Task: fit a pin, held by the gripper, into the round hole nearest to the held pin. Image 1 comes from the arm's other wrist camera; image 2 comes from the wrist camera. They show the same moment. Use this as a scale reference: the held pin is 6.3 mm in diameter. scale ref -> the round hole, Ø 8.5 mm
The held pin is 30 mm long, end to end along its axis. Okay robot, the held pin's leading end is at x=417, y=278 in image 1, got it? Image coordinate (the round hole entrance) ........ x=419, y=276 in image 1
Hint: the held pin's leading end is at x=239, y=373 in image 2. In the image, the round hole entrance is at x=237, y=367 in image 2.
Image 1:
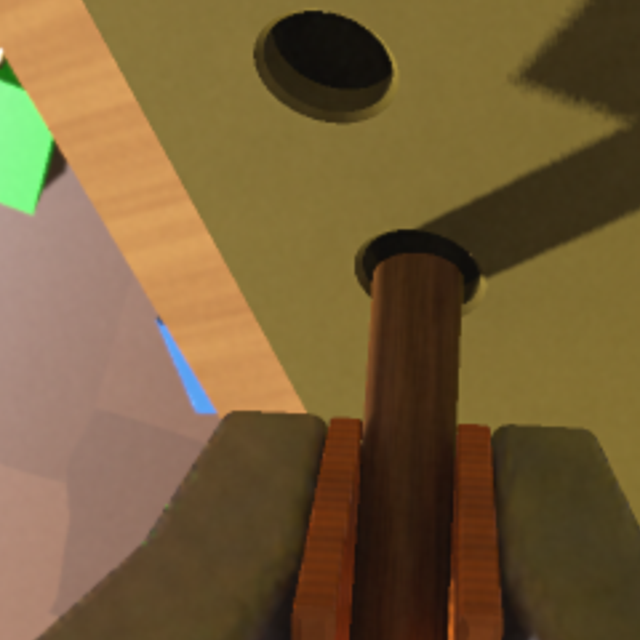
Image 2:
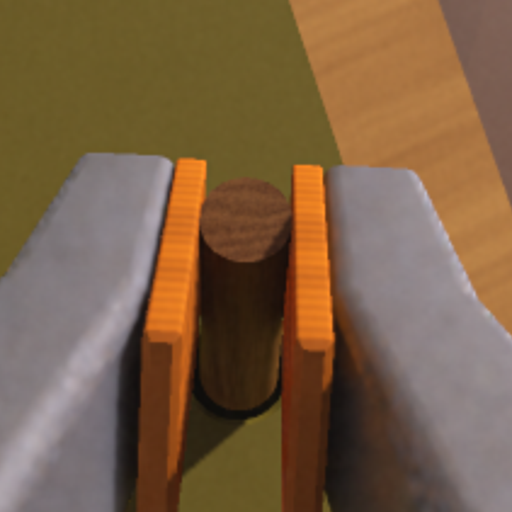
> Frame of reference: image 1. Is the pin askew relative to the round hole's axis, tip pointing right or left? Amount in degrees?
Left, 10.3 degrees
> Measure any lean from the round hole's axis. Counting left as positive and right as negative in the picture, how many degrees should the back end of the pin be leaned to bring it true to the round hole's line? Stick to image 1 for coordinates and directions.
10.3°
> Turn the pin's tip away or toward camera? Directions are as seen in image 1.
away
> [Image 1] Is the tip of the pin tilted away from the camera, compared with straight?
No
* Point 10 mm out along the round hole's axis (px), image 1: x=389, y=384
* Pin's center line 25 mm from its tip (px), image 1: x=400, y=602
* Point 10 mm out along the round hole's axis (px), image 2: x=260, y=339
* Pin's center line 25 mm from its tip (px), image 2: x=244, y=247
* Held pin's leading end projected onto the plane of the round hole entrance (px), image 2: x=237, y=375
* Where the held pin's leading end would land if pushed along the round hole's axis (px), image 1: x=420, y=270
